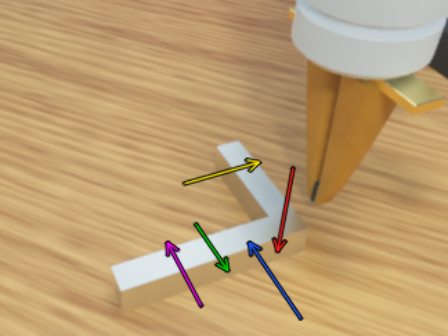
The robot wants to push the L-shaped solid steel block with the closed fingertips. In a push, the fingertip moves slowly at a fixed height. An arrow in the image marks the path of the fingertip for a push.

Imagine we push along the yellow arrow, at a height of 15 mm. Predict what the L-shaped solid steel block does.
It slides, and turns clockwise by about 20° (seen from above).
